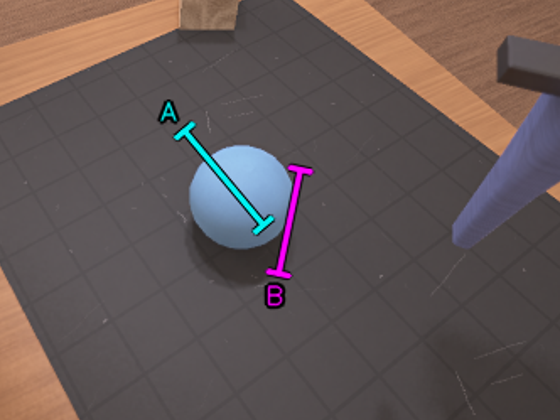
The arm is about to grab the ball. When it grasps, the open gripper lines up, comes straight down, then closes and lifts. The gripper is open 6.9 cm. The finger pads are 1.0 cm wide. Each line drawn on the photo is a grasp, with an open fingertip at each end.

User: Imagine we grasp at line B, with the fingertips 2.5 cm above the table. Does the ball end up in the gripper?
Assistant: No.
